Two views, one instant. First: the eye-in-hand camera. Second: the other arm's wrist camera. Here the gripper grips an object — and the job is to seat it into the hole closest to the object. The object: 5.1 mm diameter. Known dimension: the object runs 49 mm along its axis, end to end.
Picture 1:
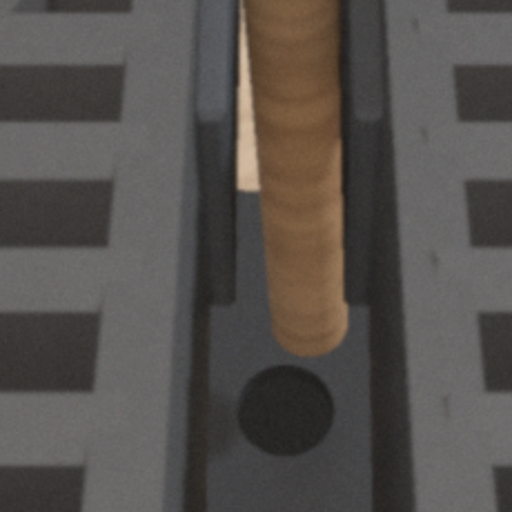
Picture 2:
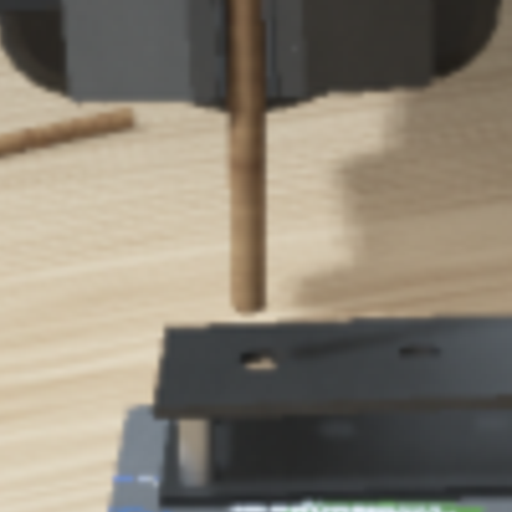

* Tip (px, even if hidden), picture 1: [309, 326]
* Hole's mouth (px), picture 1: [285, 409]
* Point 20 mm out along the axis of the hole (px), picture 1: [284, 264]
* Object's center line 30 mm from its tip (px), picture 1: [295, 66]
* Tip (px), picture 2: [249, 309]
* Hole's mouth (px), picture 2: [263, 357]
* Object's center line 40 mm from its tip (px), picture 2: [245, 29]
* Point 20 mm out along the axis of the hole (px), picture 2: [257, 222]
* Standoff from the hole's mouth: 8.0 mm
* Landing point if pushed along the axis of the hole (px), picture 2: [251, 363]
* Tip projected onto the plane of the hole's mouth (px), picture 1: [308, 380]
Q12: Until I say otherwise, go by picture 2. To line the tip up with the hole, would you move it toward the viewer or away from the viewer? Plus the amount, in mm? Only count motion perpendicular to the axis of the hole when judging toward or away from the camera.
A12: Away, 2.2 mm
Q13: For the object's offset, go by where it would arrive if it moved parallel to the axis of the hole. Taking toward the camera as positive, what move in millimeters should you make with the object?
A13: -2.2 mm
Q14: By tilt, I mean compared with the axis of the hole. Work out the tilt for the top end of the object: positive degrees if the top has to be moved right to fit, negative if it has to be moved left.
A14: -2°
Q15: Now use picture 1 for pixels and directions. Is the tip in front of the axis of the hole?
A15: No
